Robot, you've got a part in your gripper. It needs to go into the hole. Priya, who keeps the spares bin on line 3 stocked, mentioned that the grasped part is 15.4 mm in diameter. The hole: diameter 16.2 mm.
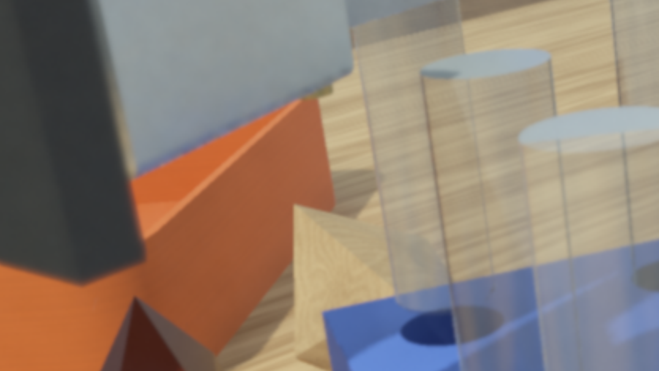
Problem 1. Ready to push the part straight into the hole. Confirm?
Yes. It's lined up and straight, so guide it straight in.
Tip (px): (446, 297)
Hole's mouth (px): (452, 325)
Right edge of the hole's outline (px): (504, 318)
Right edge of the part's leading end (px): (490, 291)
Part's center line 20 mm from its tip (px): (428, 172)
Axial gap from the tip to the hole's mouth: 4.5 mm
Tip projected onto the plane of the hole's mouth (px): (450, 325)
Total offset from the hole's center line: 0.4 mm
